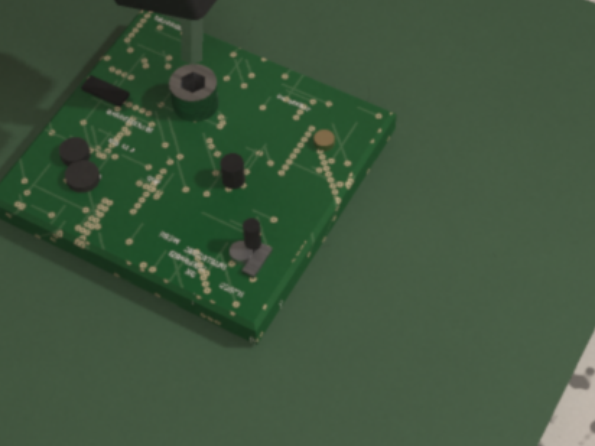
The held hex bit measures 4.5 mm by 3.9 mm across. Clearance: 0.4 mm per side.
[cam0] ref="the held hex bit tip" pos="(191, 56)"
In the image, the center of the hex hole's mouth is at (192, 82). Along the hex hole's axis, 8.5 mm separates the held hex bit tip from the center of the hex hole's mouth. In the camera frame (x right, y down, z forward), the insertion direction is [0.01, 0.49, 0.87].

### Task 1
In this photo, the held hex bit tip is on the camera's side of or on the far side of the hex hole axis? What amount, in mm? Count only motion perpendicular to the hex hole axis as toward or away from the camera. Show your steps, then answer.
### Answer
Bottom at (191, 56), hex hole at (192, 82)
Gap along the axis ≈ 8.5 mm
Pushed straight in, it lands at (195, 86)
Its miss has a component of 4.8 px towards the camera
Scale that way ≈ 4.05 px/mm
Offset = 4.8 / 4.05 = 1.2 mm
So: 1.2 mm to the camera's side

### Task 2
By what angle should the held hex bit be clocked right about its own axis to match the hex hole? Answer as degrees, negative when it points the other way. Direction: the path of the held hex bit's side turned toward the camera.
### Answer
-1

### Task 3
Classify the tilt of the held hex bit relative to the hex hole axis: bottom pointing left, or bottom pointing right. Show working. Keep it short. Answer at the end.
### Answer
Bottom at (191, 56)
10 mm back along its center line: (191, 16)
If it were straight, that would be at (187, 18)
The difference has a component of 4.9 px right
At about 5.64 px/mm, that's 4.9 / 5.64 = 0.9 mm
Its rear end leans asin(0.9 / 10) = 5° that way, so its bottom points left
So: left
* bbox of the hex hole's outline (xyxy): [180, 72, 205, 92]
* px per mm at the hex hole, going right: 5.2
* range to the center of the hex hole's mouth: 23.3 cm
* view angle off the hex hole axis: 41°
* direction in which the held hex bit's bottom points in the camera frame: [-0.07, 0.52, 0.85]
